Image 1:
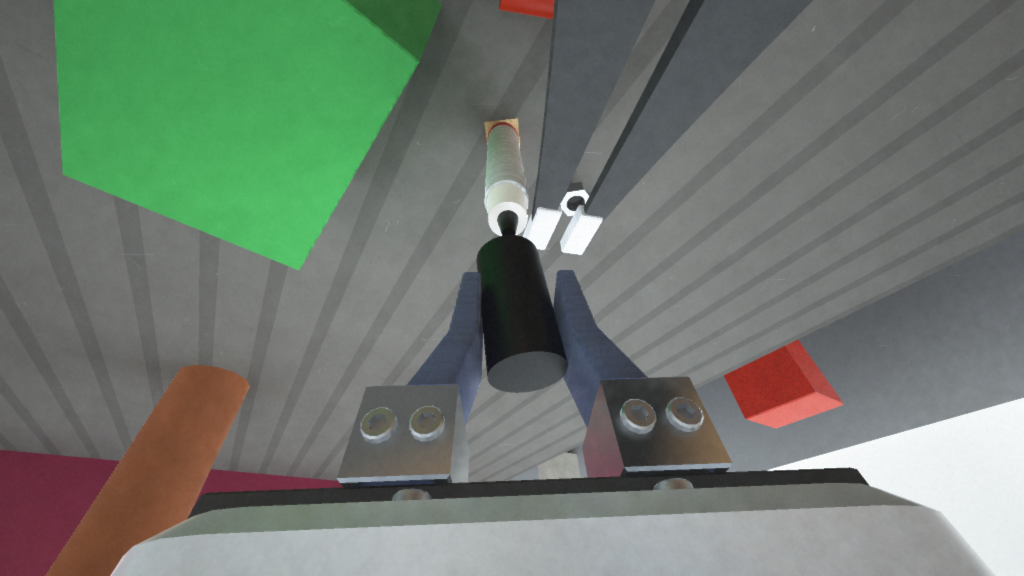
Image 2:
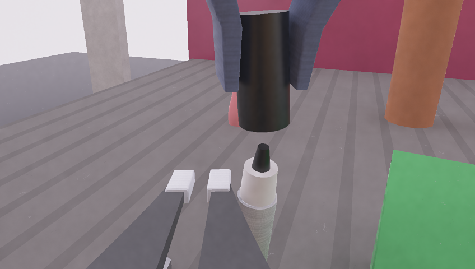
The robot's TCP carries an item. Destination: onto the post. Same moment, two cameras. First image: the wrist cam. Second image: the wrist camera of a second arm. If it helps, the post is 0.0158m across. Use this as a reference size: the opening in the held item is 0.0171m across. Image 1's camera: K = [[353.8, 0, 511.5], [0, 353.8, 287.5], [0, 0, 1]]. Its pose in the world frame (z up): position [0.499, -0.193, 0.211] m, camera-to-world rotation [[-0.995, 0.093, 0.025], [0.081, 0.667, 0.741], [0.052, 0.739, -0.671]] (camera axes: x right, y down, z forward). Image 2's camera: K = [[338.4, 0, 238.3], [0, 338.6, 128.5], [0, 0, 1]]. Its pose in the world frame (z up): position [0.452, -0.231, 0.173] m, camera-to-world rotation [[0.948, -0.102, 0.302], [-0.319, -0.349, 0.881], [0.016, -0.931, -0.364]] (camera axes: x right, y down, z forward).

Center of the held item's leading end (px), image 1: (507, 258)
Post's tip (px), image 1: (508, 233)
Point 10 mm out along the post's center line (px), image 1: (509, 249)
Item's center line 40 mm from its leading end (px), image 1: (526, 365)
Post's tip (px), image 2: (263, 146)
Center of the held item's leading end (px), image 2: (264, 122)
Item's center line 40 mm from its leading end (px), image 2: (260, 19)
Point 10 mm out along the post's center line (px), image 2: (266, 125)
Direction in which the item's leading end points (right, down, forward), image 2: [0.06, 0.92, 0.37]
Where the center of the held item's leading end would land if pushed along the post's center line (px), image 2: (261, 140)
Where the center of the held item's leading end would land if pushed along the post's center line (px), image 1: (506, 245)

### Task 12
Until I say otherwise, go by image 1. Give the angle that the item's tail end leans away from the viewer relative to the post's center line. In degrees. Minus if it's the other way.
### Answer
10

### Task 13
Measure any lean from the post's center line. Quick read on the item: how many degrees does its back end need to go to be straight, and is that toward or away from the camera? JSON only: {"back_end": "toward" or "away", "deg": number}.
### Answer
{"back_end": "toward", "deg": 10}

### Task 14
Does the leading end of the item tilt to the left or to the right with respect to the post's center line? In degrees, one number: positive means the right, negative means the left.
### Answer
-5

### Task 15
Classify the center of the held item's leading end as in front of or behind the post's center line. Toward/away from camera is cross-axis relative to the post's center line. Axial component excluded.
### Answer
Behind

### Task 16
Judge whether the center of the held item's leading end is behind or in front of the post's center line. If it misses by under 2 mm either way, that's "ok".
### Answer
Behind

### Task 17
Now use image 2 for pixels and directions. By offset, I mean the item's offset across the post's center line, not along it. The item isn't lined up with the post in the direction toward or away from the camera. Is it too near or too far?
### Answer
Too far
